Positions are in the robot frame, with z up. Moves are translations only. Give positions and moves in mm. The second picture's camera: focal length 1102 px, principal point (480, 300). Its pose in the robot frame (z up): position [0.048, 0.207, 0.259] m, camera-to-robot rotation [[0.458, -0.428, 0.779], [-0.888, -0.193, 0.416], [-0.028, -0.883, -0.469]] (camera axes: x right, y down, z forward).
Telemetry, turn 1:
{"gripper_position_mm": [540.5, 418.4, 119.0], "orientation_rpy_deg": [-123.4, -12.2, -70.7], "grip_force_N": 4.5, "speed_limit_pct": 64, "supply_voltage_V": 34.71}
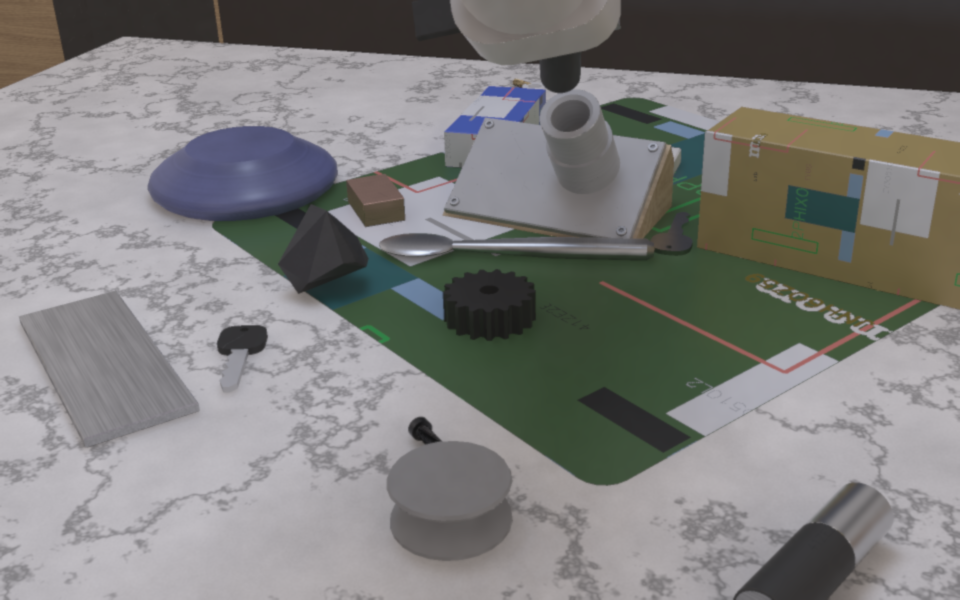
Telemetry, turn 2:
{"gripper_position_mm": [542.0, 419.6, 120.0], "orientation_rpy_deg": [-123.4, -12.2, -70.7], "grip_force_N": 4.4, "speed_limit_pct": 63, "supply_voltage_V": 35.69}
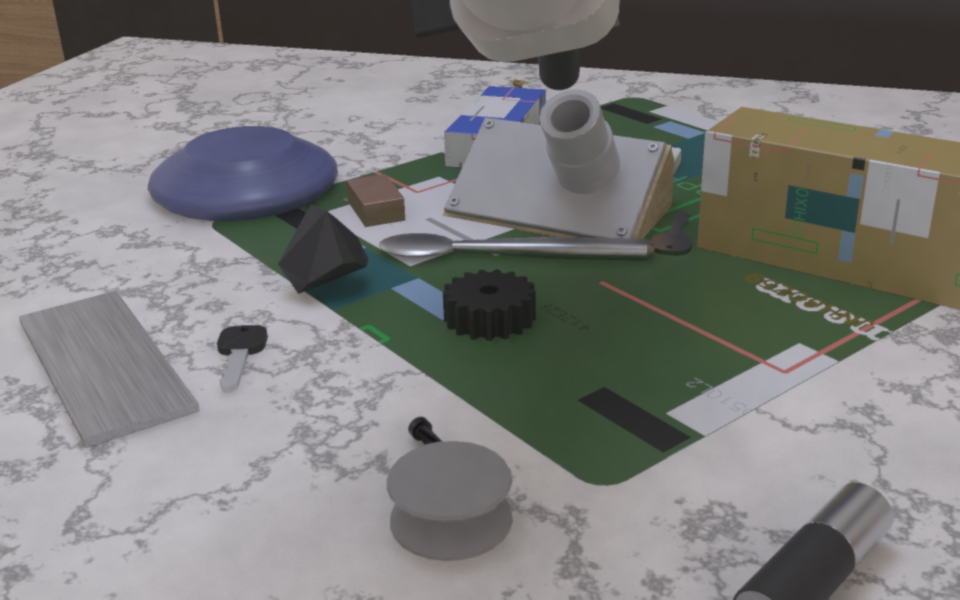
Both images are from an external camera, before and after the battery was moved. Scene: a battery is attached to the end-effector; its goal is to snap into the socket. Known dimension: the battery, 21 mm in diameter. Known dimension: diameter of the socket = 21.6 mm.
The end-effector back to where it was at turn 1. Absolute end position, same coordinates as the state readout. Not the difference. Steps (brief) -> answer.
Now at [542.0, 419.6, 120.0]
Move by [-1.5, -1.2, -1.0]
x: 542.0 - 1.5 = 540.5
y: 419.6 - 1.2 = 418.4
z: 120.0 - 1.0 = 119.0
Final answer: [540.5, 418.4, 119.0]
